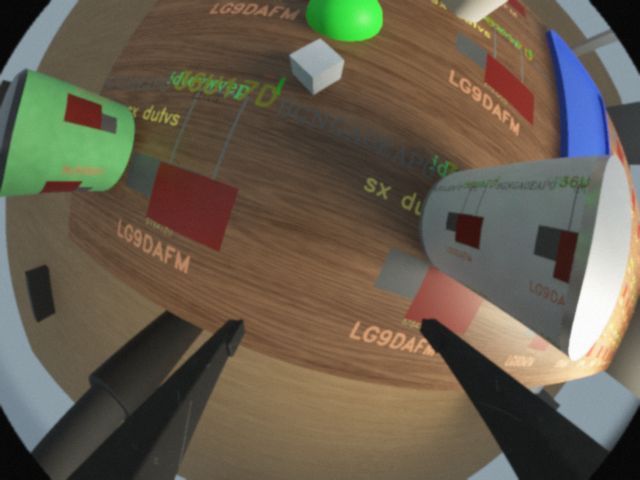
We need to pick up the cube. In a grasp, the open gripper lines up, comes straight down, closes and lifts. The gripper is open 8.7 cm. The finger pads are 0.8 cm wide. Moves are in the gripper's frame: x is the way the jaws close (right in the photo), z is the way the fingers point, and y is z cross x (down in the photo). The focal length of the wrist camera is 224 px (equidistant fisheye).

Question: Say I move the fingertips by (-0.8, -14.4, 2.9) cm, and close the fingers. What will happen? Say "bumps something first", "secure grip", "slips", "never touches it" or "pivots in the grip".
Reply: secure grip
